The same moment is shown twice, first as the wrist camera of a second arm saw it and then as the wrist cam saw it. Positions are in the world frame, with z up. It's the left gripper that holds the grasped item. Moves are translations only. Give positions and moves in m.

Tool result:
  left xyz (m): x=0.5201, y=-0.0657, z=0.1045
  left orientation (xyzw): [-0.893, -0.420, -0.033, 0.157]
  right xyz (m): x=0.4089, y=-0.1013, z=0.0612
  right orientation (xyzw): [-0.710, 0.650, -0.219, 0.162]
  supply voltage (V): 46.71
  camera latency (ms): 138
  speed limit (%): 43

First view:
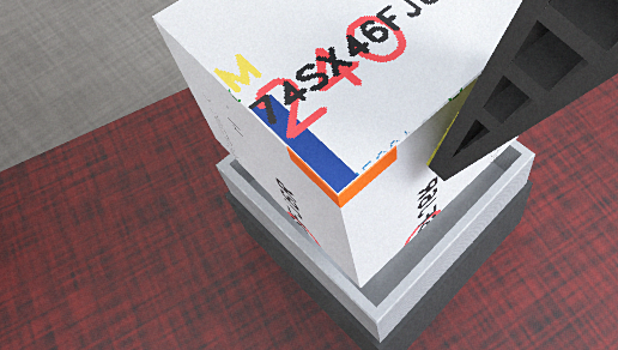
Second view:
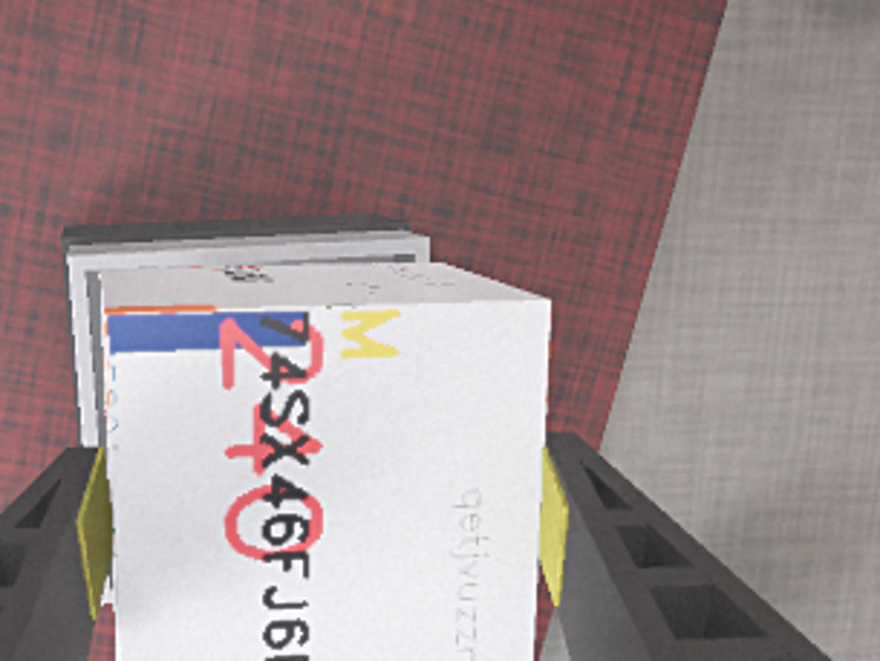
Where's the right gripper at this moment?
x=0.4089, y=-0.1013, z=0.0612
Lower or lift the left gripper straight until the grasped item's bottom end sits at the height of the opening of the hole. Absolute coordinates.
x=0.5201, y=-0.0657, z=0.0905
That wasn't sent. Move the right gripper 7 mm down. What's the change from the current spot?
x=0.0000, y=0.0000, z=-0.0070
